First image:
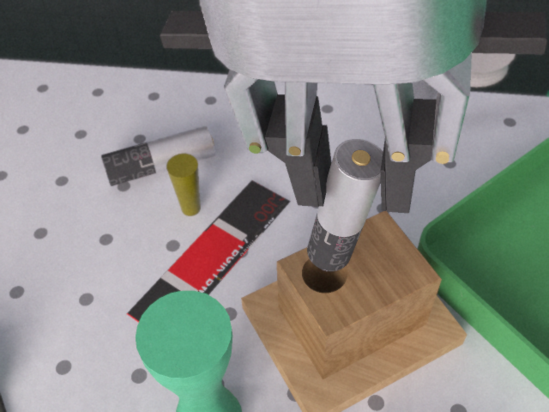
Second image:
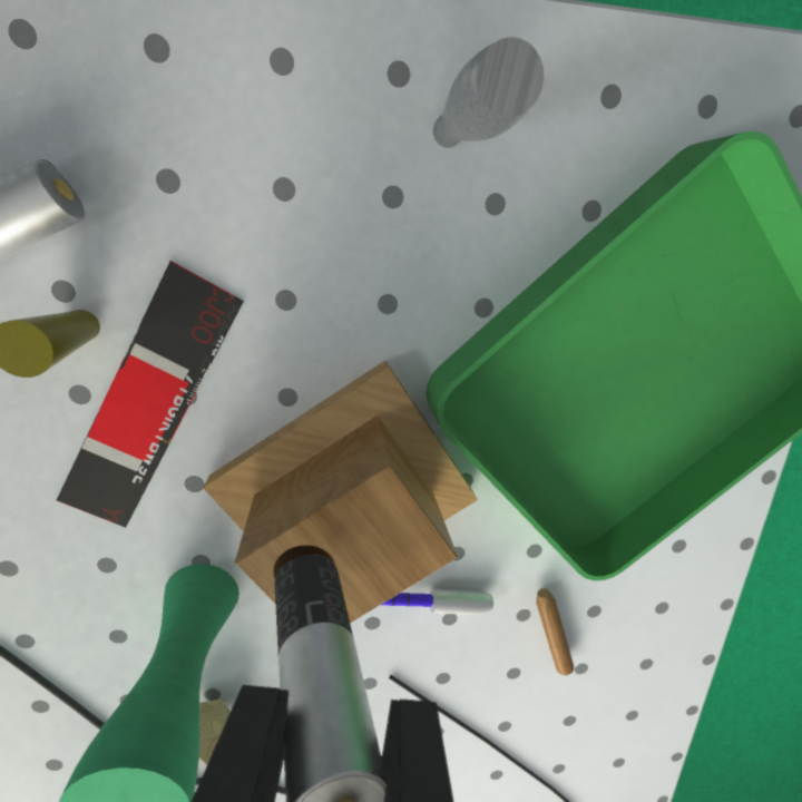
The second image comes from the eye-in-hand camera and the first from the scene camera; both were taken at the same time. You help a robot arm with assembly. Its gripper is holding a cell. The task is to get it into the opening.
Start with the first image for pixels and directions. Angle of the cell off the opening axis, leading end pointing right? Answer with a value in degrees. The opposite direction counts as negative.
-8
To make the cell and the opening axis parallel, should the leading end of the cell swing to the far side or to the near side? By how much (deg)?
1° to the near side
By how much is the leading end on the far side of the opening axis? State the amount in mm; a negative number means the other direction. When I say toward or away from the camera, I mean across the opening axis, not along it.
4.9
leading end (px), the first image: x=328, y=252
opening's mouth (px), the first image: x=324, y=273
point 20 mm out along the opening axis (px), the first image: x=326, y=250
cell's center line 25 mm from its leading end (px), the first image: x=338, y=222
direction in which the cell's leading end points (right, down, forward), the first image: [-0.11, 0.57, 0.81]
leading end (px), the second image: x=307, y=580
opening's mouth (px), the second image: x=304, y=571
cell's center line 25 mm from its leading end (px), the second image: x=315, y=639
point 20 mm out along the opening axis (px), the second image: x=301, y=612
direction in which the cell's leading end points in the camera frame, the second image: [-0.27, -0.34, 0.90]
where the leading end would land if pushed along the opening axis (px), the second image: x=308, y=559
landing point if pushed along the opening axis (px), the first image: x=328, y=264
